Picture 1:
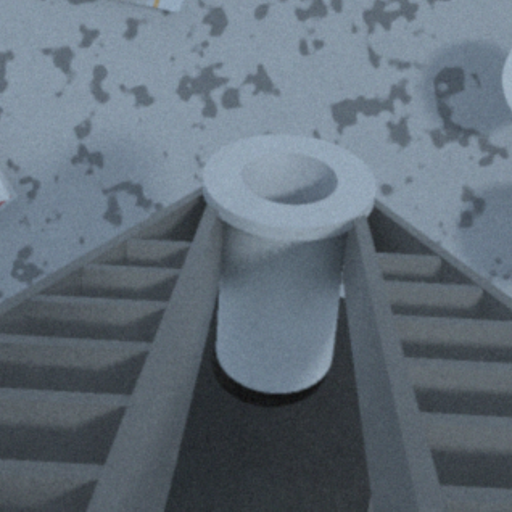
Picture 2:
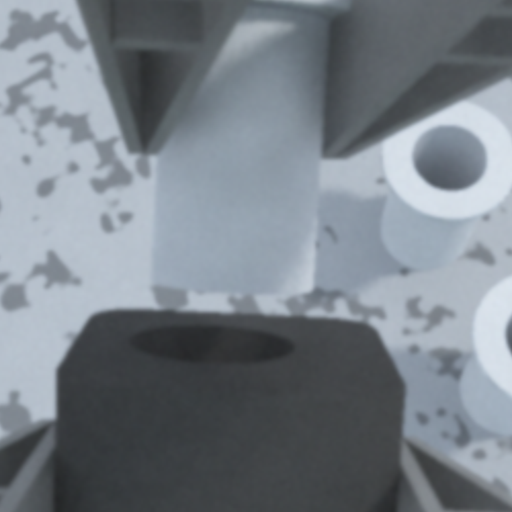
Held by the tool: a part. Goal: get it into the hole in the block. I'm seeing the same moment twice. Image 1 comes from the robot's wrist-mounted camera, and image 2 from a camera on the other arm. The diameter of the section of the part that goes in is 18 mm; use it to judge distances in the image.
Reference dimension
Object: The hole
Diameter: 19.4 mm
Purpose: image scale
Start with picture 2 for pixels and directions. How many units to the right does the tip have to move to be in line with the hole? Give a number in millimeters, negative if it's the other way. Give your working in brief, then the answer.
Tip at (231, 284), hole at (211, 343)
Gap along the axis ≈ 7.9 mm
Pushed straight in, it lands at (228, 353)
Its miss has a component of 17.0 px to the right
Scale that way ≈ 8.77 px/mm
Offset = 17.0 / 8.77 = 1.9 mm
=> -1.9
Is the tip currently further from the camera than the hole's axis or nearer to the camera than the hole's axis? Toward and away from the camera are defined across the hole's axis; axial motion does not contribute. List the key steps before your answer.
Picture 2: tip at (231, 284), hole at (211, 343)
Picture 1: tip at (274, 349), hole at (270, 359)
Let g be the gap along the axis, d the offset away from picture 2's camera, and s the offset to the right in picture 2
s ≈ 1.9 mm
In picture 2 it looks 6.5 mm out along the axis: 0.97 g + 0.23 d = 6.5
In picture 1 it looks 1.6 mm out along the axis: 0.68 g + 0.71 d - 0.19 s = 1.6
Solving: g = 7.8 mm, d = -4.7 mm
=> Nearer
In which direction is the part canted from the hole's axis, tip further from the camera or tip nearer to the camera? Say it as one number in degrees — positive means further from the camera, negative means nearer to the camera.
-4
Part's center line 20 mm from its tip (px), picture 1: (283, 244)
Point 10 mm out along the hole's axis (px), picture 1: (272, 315)
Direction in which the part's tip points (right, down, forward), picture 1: [-0.07, 0.90, 0.44]
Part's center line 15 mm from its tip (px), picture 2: (239, 148)
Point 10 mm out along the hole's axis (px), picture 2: (215, 258)
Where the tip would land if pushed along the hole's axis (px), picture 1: (272, 384)
